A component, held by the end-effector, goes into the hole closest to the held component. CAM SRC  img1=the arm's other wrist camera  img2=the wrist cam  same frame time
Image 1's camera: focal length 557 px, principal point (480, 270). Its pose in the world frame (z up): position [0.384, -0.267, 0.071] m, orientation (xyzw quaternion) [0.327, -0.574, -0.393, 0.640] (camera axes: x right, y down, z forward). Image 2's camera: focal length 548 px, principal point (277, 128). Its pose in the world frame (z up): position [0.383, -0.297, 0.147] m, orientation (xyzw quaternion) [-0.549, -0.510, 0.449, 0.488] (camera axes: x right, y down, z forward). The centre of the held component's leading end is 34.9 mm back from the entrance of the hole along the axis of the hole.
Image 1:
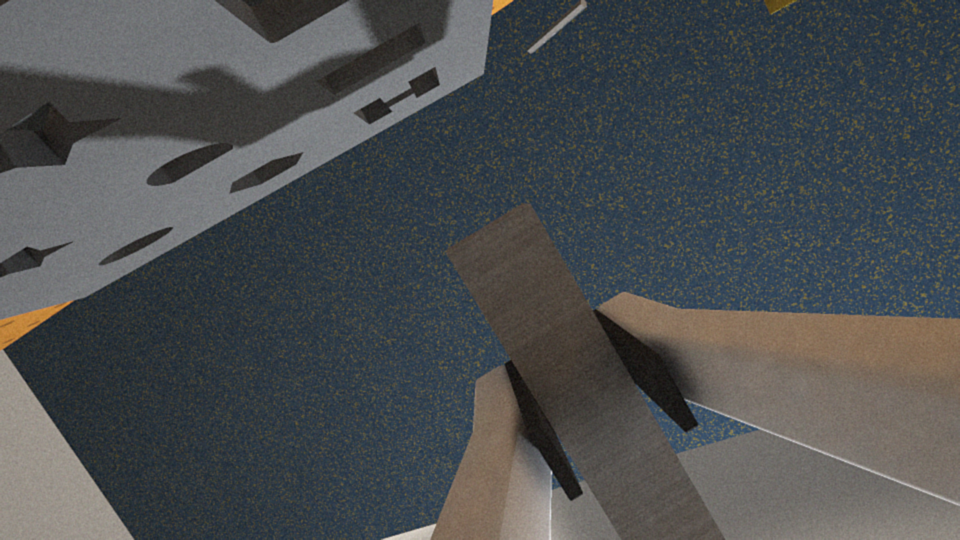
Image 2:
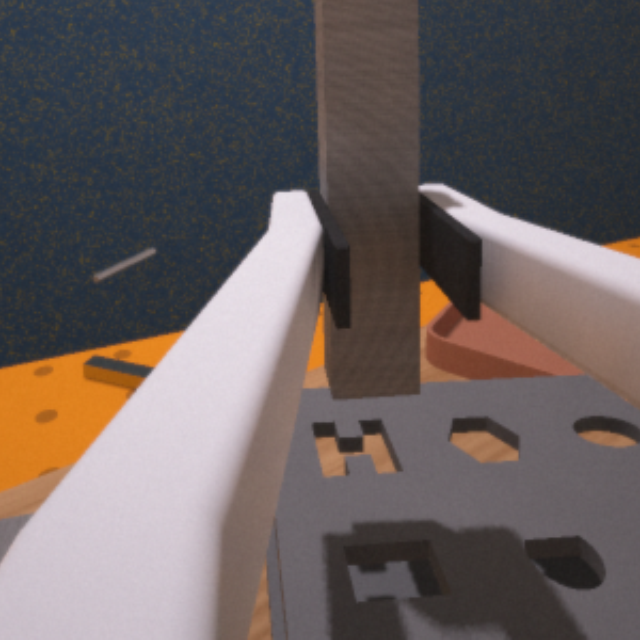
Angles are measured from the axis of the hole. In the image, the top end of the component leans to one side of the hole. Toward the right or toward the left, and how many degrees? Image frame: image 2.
Toward the left, 2°
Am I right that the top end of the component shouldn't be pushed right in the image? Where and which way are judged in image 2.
No
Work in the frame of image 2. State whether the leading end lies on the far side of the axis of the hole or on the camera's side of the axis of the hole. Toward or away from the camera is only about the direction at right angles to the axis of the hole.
far side
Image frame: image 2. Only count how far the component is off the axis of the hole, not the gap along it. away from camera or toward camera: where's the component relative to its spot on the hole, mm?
away from camera, 9 mm
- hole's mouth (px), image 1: (373, 61)
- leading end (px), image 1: (486, 227)
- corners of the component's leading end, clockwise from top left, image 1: (446, 249), (522, 203), (530, 203), (446, 254)
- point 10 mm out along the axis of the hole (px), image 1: (402, 114)
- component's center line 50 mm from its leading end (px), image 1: (608, 432)
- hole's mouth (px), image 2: (395, 569)
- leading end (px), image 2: (370, 381)
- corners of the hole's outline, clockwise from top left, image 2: (343, 546), (429, 539), (452, 594), (356, 602)
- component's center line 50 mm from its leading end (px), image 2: (366, 153)
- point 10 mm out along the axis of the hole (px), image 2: (396, 525)
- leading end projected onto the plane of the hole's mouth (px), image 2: (366, 527)
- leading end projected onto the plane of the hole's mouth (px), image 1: (398, 65)
